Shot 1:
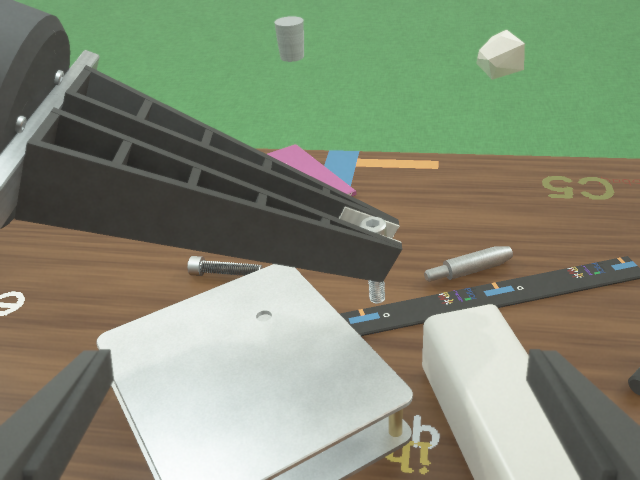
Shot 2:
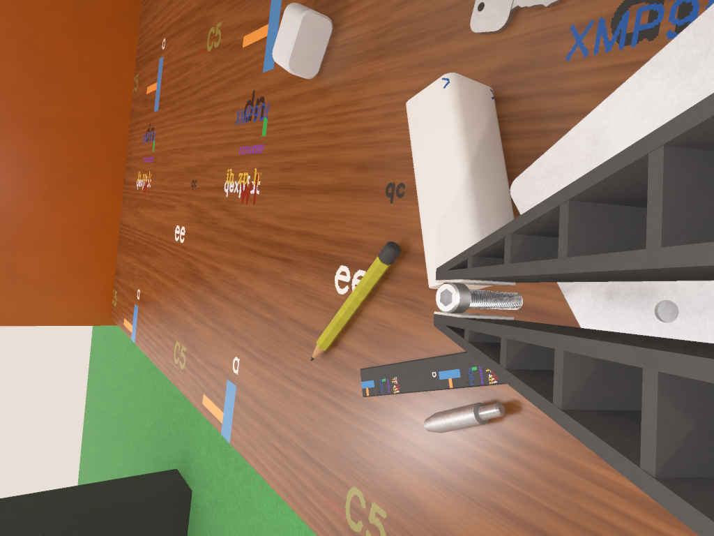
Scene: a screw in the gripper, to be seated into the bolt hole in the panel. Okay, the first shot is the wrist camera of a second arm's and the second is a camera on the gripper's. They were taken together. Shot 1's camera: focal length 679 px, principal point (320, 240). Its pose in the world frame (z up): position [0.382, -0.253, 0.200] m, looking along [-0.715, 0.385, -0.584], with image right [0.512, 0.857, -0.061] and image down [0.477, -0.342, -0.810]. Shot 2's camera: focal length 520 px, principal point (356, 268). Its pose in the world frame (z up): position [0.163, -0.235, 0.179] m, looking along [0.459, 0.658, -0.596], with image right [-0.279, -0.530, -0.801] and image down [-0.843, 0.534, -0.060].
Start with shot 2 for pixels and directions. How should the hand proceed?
Shift the screw 1.6 mm toward the bottom of the picture and 44.2 mm nearer to the camera. Then slide it straight in.
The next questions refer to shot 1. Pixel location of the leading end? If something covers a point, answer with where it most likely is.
(377, 298)
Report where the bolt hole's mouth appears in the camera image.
(263, 315)
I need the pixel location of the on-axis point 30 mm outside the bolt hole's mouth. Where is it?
(254, 254)
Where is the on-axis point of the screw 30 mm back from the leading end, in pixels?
(373, 235)
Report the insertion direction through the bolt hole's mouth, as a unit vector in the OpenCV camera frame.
[0.06, 0.81, 0.58]
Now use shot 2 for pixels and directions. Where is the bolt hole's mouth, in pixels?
(666, 311)
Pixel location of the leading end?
(515, 301)
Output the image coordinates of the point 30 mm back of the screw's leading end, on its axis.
(457, 298)
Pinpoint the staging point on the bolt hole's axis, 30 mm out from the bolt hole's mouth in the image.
(611, 310)
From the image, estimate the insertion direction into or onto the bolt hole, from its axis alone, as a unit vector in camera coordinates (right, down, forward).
[0.80, 0.06, 0.60]
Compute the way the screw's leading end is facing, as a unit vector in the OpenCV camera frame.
[0.78, 0.07, 0.62]
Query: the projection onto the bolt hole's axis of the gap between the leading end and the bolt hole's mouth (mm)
7.5 mm
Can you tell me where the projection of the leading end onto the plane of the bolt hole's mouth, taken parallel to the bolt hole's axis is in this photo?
(529, 301)
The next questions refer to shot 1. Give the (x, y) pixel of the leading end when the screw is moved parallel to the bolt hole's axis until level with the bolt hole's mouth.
(377, 313)
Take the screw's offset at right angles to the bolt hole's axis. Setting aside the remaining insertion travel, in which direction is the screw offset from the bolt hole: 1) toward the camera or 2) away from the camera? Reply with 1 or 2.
1
